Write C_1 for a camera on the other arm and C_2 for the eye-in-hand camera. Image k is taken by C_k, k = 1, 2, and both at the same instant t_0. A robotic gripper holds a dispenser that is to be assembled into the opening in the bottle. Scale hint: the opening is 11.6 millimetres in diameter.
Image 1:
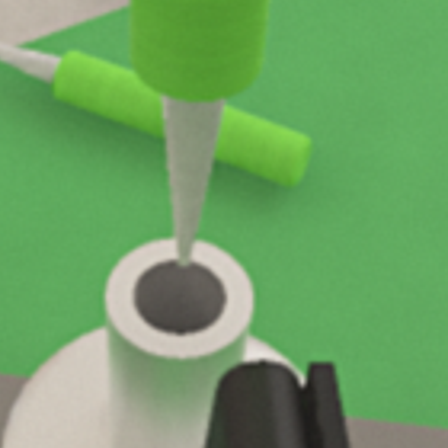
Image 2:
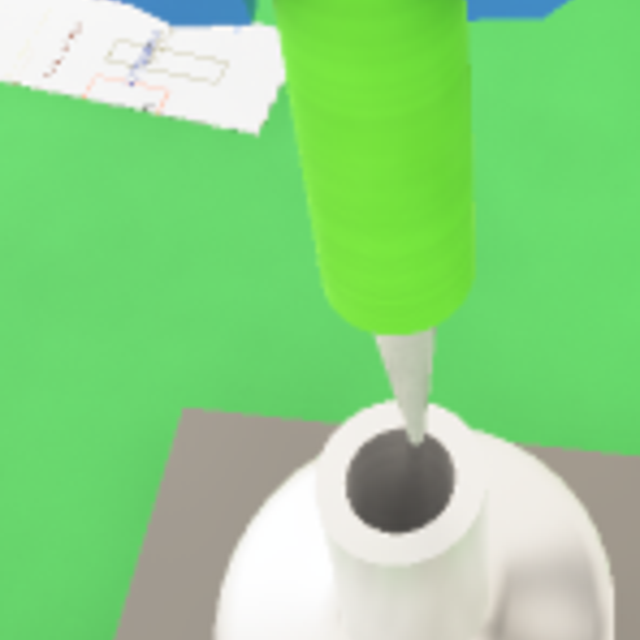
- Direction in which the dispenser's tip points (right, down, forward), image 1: [0.00, 0.55, 0.83]
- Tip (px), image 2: [416, 437]
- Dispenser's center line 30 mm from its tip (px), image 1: [195, 77]
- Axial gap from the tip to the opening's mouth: 10 mm
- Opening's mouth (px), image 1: [179, 296]
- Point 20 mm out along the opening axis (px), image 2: [389, 392]
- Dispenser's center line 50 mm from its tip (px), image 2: [387, 152]
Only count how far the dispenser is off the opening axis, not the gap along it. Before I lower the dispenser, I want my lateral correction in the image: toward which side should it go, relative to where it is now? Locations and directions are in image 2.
The left.
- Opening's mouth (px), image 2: [400, 479]
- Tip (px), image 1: [183, 261]
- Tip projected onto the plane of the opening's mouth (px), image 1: [180, 310]
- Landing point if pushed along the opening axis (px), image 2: [420, 478]
